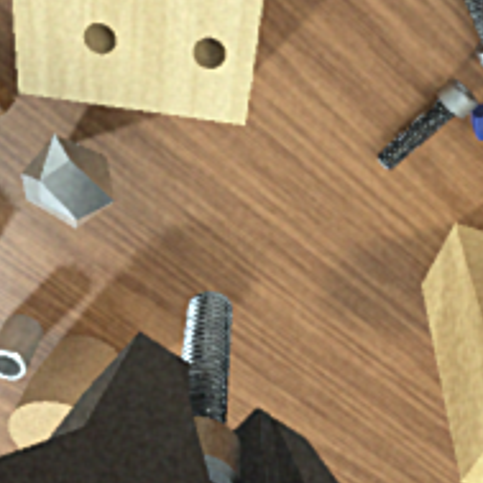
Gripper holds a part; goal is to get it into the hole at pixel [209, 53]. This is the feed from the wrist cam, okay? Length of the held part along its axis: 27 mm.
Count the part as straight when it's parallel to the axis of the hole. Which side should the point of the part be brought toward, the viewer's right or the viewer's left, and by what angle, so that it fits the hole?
The viewer's right, 2°
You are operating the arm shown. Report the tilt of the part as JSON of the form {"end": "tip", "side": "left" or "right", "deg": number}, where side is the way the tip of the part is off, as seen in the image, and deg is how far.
{"end": "tip", "side": "left", "deg": 2}
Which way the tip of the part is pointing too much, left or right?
It points too much to the left.
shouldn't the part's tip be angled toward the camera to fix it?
yes
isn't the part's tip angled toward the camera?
no
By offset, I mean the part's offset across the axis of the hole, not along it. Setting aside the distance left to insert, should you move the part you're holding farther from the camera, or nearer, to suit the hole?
Nearer
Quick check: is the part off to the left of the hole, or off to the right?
It's off to the right.
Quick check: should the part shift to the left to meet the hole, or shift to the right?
It should shift to the left.
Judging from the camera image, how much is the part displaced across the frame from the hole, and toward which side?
10 mm toward the right
